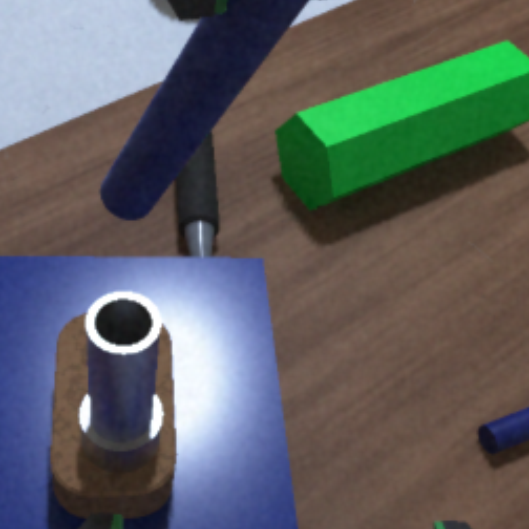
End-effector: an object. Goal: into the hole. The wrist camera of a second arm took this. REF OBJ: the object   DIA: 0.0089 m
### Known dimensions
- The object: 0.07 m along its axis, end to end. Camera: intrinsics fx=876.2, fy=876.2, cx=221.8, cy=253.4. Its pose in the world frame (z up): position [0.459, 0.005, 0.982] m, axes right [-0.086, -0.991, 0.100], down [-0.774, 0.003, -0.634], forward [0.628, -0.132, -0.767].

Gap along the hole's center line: 36 mm
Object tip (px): [127, 195]

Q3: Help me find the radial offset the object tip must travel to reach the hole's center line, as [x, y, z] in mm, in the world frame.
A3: [0.9, 0.1, 0.0]

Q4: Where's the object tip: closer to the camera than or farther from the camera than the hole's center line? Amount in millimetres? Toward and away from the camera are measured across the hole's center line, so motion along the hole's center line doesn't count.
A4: 1 mm closer

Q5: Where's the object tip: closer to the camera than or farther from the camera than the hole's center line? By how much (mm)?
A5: 1 mm closer

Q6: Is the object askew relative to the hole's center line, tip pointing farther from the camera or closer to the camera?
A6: Farther

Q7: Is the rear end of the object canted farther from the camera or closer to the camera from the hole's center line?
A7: Closer
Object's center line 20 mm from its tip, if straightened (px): [129, 98]

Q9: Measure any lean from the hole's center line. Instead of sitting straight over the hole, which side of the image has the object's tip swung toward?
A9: Left
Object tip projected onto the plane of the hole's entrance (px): [124, 325]
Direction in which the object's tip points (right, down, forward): [-0.39, 0.38, 0.84]
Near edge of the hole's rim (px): [123, 346]

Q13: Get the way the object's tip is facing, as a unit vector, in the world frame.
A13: [0.27, 0.27, -0.92]
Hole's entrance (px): [123, 321]
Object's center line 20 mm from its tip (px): [169, 132]
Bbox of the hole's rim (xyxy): [93, 298, 153, 346]
